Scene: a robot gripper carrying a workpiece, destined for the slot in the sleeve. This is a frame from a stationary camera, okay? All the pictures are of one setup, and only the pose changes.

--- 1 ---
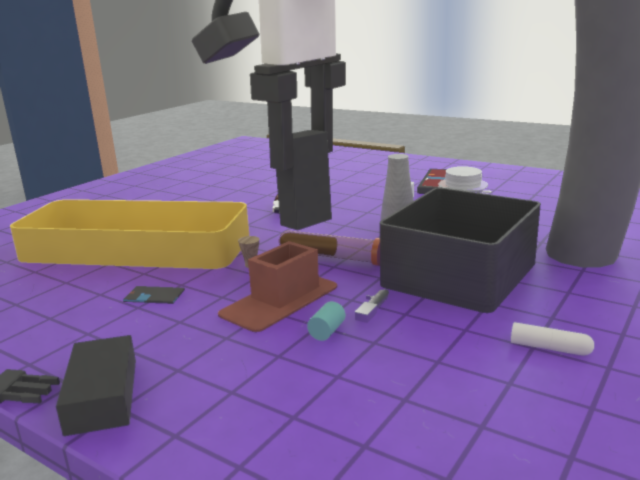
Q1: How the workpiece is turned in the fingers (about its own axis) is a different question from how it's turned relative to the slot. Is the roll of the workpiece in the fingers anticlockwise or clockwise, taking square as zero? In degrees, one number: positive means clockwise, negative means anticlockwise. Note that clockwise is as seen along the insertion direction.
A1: 13
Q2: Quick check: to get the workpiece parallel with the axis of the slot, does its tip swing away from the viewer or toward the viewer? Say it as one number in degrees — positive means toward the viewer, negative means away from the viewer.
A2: -3

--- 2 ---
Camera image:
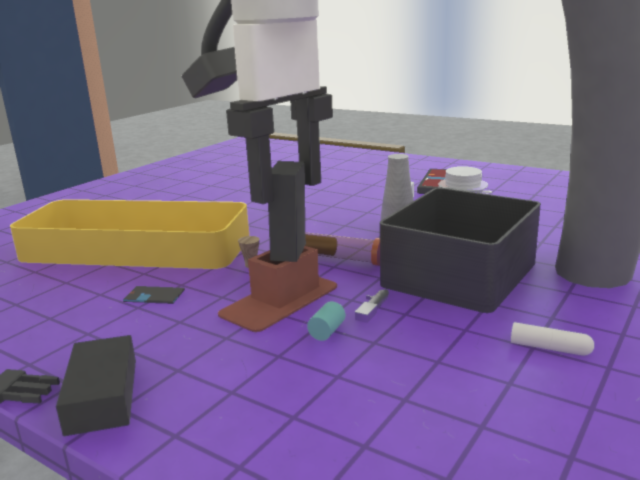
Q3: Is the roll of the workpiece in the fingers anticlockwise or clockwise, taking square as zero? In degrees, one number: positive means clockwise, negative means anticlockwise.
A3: -31
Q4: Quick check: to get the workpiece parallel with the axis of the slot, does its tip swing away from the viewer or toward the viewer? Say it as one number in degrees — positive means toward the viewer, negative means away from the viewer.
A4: 1

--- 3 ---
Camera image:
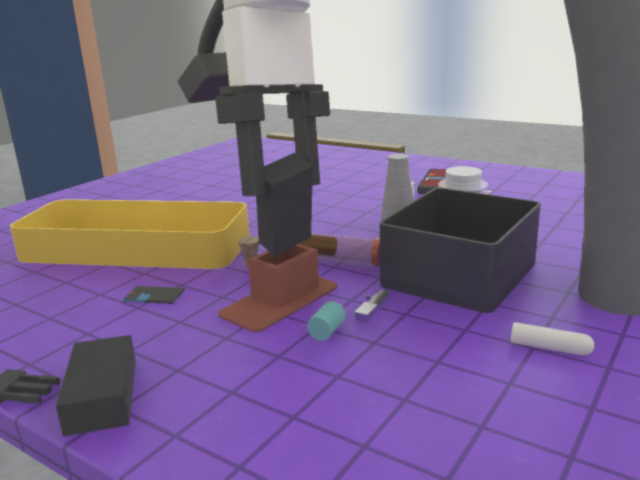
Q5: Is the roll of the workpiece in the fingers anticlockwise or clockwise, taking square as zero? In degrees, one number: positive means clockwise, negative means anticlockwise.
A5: 3
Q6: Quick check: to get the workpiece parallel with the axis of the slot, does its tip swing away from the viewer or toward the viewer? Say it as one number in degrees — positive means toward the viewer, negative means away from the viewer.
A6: 22

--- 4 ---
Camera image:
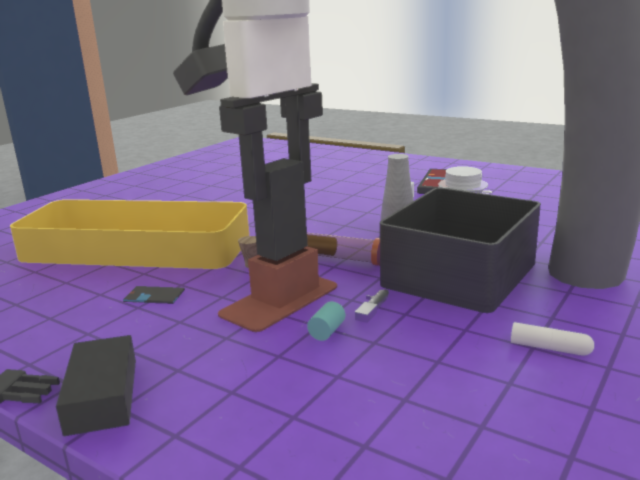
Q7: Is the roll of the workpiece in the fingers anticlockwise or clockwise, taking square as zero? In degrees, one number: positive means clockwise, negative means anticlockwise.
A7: 0
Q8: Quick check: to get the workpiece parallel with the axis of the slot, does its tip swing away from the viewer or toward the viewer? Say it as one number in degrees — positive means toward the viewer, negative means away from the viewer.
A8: 0
